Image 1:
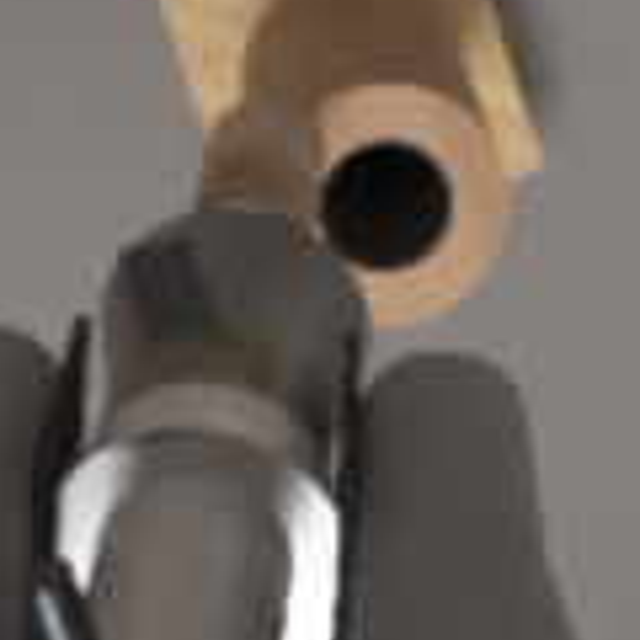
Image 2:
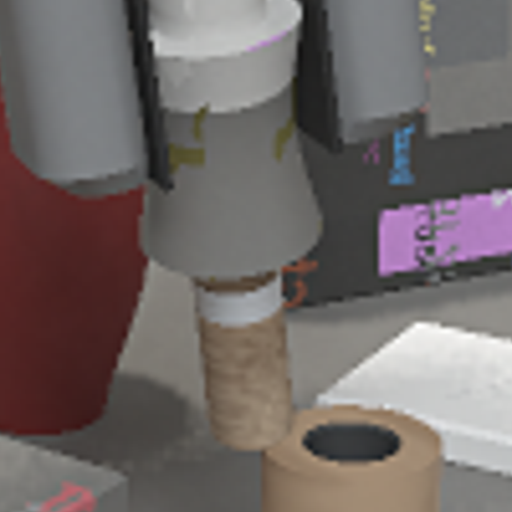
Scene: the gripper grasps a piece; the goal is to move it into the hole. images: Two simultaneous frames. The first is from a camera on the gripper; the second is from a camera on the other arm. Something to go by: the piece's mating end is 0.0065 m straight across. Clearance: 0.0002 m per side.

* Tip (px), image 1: [266, 148]
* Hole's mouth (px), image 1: [385, 206]
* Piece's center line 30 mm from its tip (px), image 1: [206, 491]
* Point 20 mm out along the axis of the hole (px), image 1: [430, 372]
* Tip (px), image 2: [252, 426]
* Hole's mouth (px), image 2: [352, 442]
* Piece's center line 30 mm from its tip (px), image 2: [214, 77]
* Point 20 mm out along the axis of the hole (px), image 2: [357, 193]
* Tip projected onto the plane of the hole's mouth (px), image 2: [252, 435]
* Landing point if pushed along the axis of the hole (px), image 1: [265, 143]
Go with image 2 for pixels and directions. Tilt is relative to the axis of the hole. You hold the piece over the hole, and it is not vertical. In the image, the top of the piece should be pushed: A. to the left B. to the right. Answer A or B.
B
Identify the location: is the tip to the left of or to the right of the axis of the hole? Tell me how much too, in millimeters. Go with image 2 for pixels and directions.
Left, 7.7 mm
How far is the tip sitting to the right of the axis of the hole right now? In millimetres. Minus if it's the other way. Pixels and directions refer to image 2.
-7.7
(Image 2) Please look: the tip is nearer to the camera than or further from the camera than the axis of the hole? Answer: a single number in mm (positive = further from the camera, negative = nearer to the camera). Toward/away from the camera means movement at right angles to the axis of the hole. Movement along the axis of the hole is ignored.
0.8
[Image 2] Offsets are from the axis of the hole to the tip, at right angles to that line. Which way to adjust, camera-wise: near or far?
Near.
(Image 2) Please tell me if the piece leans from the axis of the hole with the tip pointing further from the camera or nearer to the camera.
Further
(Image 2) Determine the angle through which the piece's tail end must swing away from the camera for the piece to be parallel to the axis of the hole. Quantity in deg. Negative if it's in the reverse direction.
11
